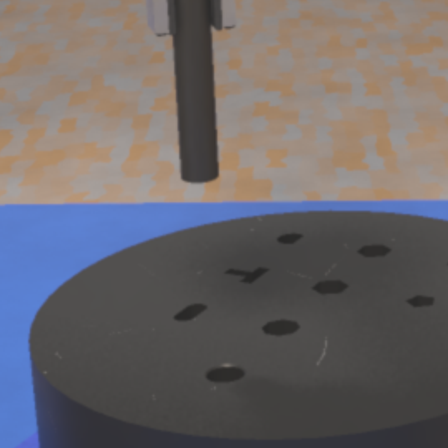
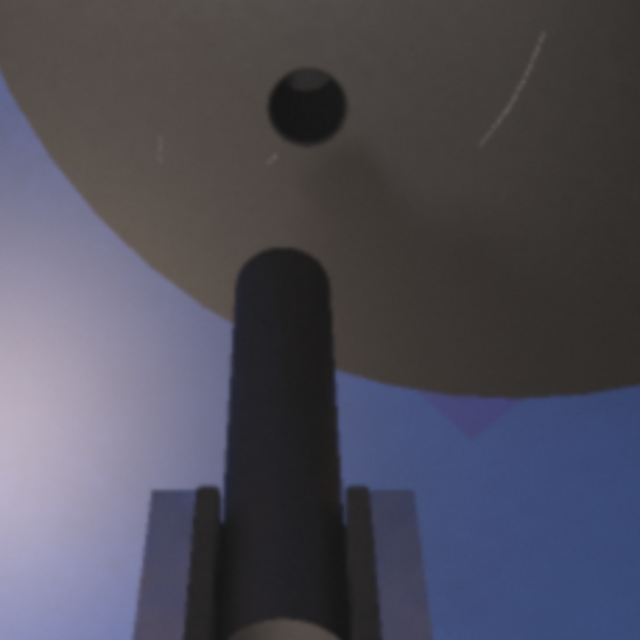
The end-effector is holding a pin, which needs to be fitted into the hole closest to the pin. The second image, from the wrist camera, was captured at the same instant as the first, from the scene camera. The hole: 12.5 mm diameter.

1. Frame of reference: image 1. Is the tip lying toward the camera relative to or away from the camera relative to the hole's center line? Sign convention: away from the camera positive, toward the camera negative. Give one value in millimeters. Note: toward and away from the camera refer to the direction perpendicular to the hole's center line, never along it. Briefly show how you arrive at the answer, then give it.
Image 1: tip at (200, 176), hole at (225, 373)
Image 2: tip at (282, 290), hole at (307, 108)
Let g be the gap along the axis, d the offset away from image 1's camera, and s the offset to the right in image 1
s ≈ -4.0 mm
In image 1 it looks 62.2 mm out along the axis: 0.9 g + 0.44 d = 62.2
In image 2 it looks 22.2 mm out along the axis: 0.32 g - 0.92 d + 0.24 s = 22.2
Solving: g = 69.6 mm, d = -1.0 mm
=> -1.0
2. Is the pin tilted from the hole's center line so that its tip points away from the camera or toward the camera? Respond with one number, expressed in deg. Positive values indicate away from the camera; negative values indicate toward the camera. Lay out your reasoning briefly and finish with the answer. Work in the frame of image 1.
If it were straight, the pin would be seen about 71° from end-on
It's seen about 69° from end-on
Its tail end leans 71 - 69 = 2° toward the camera, so its tip points away from the camera
=> 2
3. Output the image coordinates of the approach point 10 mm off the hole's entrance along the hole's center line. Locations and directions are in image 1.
(223, 345)
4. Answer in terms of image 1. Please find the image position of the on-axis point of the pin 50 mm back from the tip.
(191, 25)
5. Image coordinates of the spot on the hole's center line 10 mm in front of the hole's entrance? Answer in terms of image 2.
(308, 128)
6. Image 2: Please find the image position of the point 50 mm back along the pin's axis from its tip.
(282, 534)
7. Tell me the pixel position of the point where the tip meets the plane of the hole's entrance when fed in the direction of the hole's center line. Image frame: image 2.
(283, 106)
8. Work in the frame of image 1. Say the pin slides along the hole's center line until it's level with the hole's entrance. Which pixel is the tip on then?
(213, 375)
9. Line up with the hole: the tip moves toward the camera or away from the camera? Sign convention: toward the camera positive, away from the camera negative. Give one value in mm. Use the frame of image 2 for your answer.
-0.3
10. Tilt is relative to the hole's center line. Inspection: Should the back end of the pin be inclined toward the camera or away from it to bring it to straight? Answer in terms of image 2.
The back end should be inclined 2° toward the camera.
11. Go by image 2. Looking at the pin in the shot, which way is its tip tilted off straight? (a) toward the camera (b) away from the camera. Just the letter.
a
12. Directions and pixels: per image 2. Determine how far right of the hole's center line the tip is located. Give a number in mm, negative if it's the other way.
-4.0
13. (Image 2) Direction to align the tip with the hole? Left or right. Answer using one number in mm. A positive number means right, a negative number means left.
4.0
